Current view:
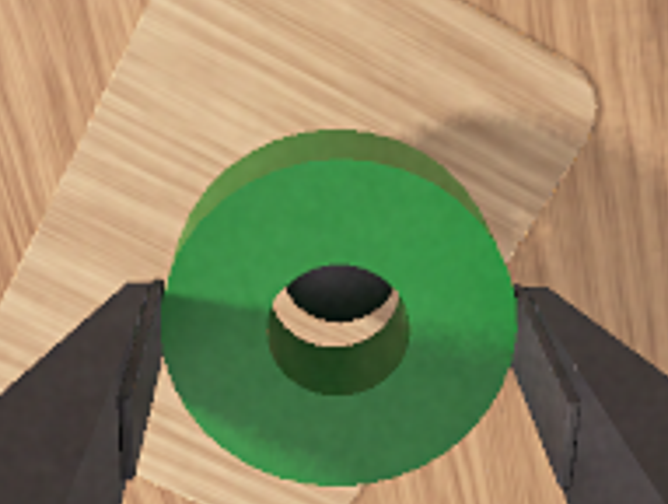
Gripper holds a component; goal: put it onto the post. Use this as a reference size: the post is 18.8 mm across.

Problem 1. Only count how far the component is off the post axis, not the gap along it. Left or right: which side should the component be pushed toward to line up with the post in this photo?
right
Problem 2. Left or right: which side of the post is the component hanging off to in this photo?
left
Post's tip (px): (339, 268)
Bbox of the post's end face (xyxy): [280, 212, 398, 322]
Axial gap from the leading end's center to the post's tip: 3.6 mm
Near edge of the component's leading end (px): (319, 129)
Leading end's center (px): (334, 286)
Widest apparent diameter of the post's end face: 119 px
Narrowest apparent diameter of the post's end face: 110 px
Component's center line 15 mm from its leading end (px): (337, 325)
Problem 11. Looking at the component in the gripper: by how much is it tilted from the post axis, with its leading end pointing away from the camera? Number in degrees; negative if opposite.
1
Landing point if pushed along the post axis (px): (334, 278)
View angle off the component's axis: 22°
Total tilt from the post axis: 1°
